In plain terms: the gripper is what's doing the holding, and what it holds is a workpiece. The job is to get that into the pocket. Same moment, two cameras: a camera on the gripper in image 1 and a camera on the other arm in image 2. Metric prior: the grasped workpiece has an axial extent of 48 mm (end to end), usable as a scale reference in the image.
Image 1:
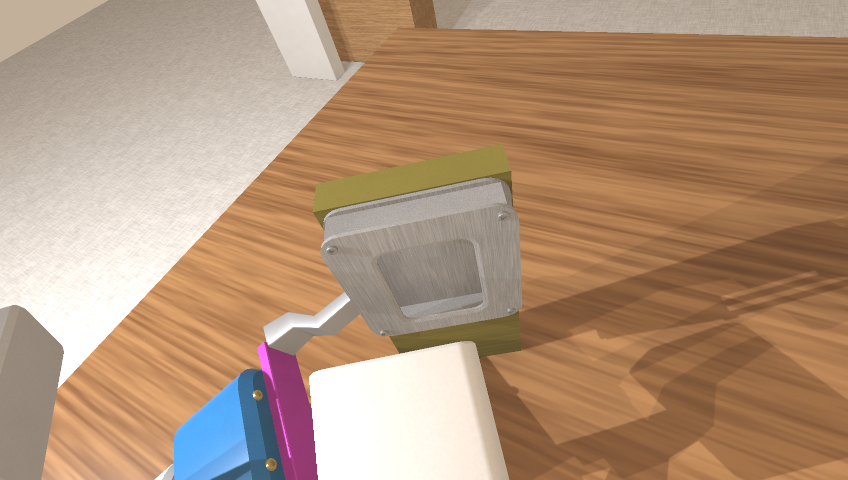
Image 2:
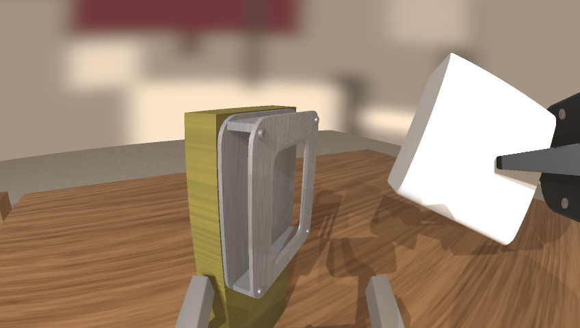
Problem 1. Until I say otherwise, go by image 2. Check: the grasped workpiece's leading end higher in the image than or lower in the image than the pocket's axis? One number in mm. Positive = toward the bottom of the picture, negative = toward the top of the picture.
-39.7
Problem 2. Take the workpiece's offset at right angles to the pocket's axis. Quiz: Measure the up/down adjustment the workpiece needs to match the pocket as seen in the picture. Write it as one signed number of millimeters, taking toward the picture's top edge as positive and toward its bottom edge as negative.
-39.7 mm
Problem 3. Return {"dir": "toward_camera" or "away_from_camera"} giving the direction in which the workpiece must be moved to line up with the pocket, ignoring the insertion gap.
{"dir": "away_from_camera"}
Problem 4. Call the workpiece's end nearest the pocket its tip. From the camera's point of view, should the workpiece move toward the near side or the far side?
Toward the far side.
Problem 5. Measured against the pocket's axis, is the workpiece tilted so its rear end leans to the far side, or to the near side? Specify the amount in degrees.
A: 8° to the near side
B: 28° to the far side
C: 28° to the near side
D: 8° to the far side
D
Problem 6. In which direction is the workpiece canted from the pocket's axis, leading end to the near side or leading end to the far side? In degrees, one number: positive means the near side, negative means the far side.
8
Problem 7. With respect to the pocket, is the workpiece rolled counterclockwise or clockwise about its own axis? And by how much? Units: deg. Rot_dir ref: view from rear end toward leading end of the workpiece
clockwise, 12°
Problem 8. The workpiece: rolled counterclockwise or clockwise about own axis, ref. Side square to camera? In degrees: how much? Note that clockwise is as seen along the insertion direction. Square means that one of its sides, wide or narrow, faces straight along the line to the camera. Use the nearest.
clockwise, 10°
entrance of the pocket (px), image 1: (435,285)
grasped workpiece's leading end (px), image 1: (395,369)
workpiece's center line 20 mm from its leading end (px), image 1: (409,452)
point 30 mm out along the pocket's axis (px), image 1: (442,352)
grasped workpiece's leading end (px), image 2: (417,124)
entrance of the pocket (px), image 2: (291,200)
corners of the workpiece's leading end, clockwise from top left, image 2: (452,50), (397,193), (386,180), (428,77)
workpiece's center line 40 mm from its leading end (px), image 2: (501,168)
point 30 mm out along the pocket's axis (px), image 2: (352,212)
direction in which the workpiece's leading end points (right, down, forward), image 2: [-0.89, -0.41, 0.21]
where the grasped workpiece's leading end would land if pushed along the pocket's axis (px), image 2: (289,110)
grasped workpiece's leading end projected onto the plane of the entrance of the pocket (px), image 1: (389,223)
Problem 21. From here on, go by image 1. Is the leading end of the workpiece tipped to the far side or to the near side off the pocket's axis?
near side
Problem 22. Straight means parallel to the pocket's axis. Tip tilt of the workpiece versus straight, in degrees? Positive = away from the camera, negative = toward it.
-16°
